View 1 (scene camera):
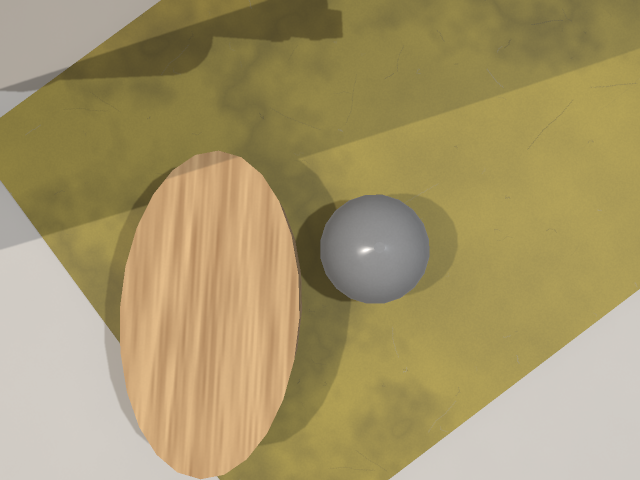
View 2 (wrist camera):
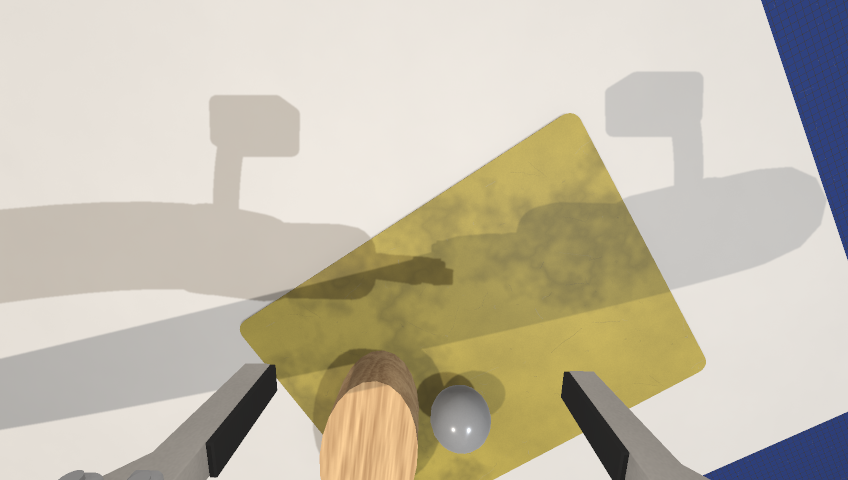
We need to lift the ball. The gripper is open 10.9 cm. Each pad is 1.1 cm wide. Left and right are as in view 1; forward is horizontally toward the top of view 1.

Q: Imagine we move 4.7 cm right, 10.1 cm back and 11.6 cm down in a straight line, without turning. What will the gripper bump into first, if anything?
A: The oval block
